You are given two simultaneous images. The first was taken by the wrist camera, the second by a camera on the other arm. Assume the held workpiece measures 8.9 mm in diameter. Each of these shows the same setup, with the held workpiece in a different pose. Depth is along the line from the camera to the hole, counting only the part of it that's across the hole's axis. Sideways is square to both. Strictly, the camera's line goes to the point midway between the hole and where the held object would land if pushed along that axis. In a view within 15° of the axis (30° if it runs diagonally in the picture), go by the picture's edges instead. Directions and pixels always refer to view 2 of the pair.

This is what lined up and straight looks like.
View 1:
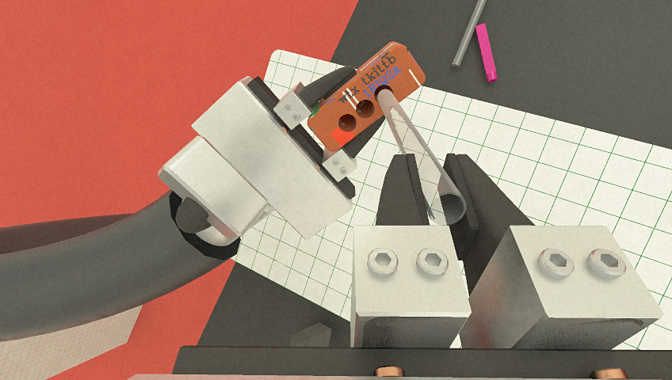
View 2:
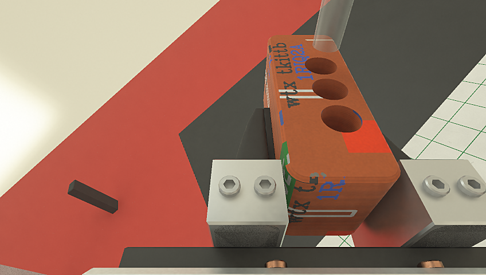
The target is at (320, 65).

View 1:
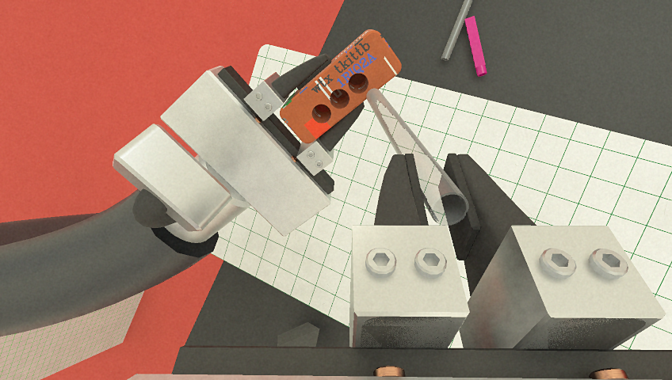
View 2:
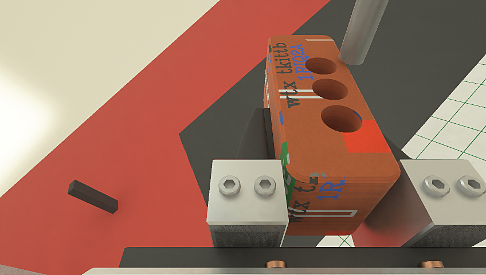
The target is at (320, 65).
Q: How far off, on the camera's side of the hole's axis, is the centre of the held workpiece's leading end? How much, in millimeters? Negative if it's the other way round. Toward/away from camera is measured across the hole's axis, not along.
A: -7

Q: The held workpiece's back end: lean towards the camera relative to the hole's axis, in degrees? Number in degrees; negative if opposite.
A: -3

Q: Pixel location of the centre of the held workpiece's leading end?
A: (350, 58)

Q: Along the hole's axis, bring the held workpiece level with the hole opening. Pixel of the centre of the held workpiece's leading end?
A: (349, 61)

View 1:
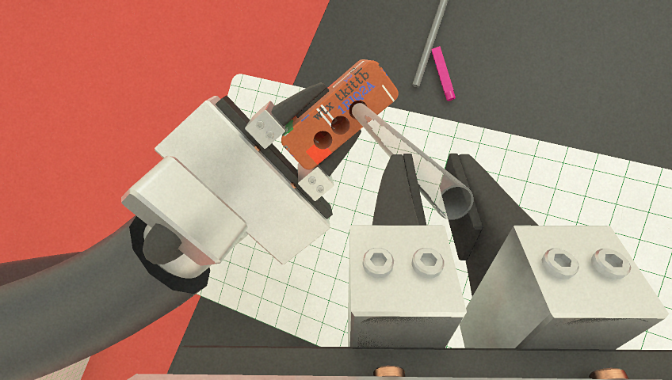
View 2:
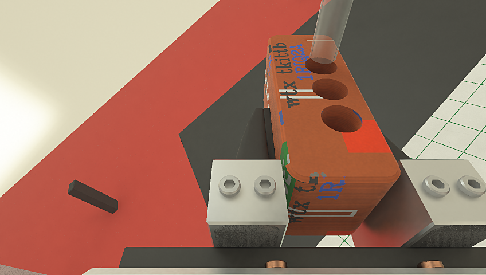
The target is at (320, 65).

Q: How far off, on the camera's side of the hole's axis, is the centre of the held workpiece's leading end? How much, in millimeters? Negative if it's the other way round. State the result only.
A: 0

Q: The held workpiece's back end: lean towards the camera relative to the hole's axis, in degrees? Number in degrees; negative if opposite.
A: 0

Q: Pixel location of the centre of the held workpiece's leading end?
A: (322, 56)

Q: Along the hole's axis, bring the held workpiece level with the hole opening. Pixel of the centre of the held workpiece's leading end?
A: (320, 65)

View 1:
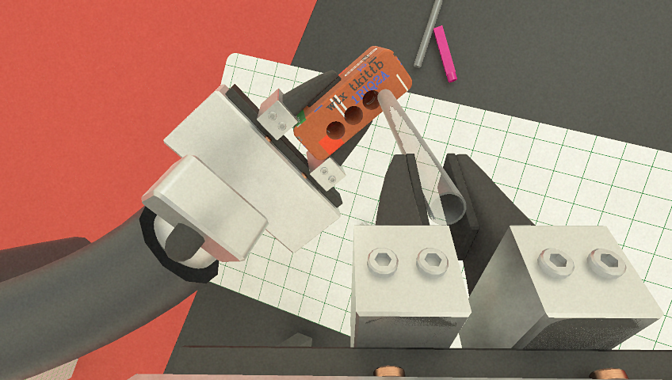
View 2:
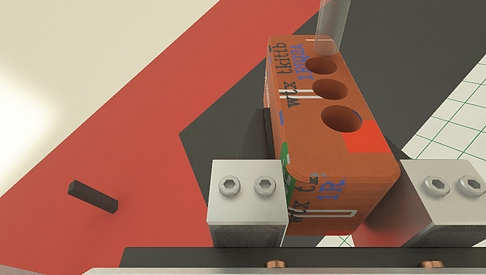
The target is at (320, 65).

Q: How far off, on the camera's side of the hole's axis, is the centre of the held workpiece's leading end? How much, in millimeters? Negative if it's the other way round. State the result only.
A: -7

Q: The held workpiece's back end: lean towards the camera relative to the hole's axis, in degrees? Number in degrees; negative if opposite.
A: 8

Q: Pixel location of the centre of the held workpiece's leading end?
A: (326, 48)

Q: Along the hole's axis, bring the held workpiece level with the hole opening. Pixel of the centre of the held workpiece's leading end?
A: (324, 55)

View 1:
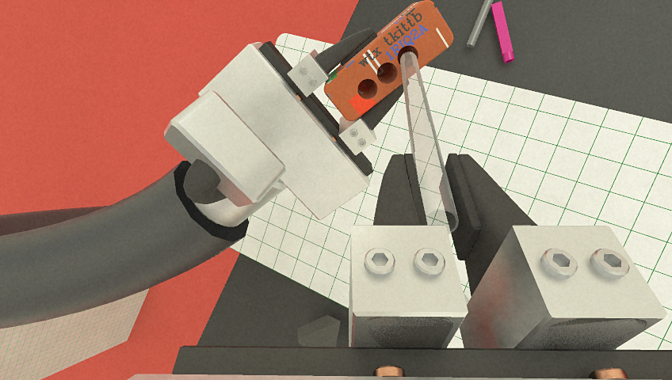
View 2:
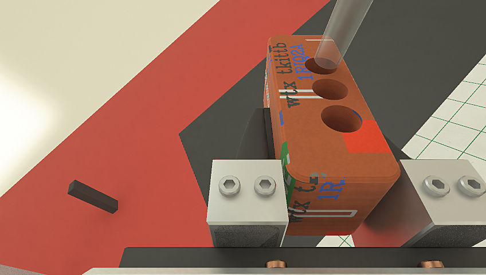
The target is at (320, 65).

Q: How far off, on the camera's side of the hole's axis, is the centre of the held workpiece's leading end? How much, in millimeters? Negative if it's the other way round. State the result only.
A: 1

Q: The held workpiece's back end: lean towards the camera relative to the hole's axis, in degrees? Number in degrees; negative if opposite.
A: 9

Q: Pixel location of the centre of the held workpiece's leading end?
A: (326, 60)

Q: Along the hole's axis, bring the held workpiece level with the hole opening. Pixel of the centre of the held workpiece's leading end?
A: (324, 67)
